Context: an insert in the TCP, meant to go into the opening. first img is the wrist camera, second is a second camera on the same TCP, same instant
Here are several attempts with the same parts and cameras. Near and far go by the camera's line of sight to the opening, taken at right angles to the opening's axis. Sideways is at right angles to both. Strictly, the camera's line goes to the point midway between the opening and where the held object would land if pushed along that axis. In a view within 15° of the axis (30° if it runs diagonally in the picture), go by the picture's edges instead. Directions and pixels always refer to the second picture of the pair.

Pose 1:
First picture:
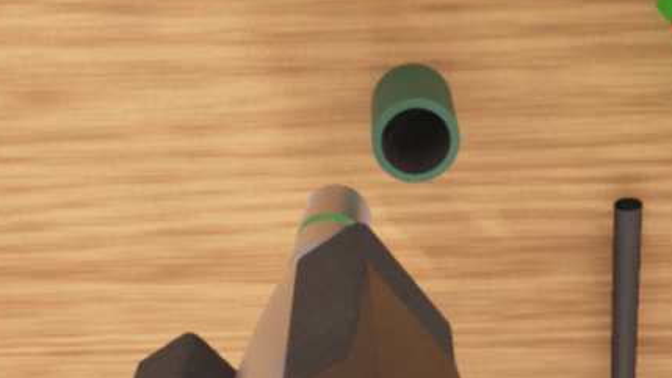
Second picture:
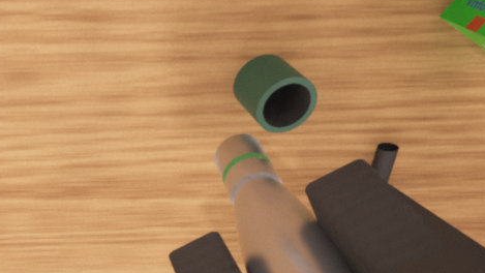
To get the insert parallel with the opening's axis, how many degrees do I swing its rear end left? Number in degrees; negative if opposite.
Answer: -6

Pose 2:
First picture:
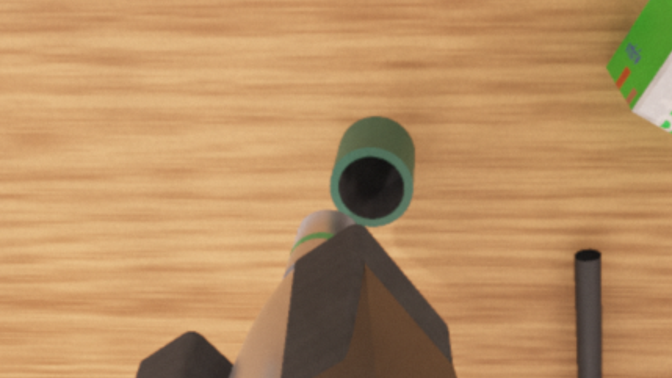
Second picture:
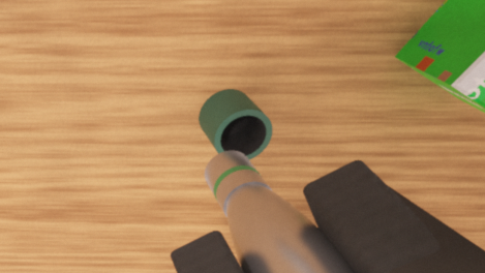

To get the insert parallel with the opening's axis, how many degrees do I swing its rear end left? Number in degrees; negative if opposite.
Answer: 0

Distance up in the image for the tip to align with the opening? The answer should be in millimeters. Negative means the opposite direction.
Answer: +4.2

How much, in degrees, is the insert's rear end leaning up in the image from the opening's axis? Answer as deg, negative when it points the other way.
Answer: 0

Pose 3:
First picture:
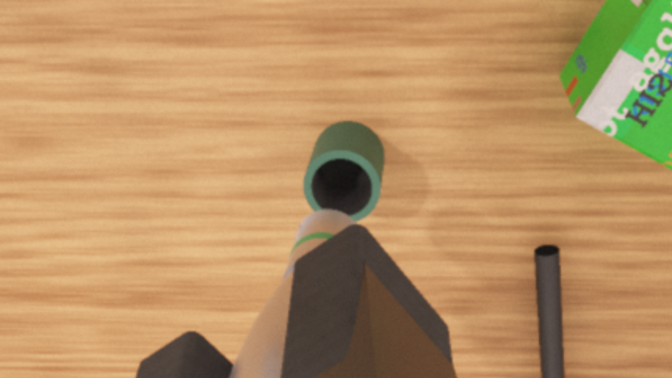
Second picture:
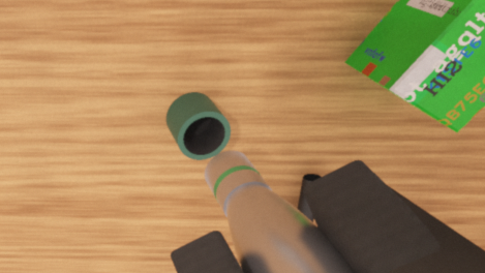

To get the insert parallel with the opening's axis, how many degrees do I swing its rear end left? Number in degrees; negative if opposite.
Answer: 0

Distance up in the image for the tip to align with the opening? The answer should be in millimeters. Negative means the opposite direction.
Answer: 0.0

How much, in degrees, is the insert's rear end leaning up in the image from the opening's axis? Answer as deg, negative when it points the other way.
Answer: 0
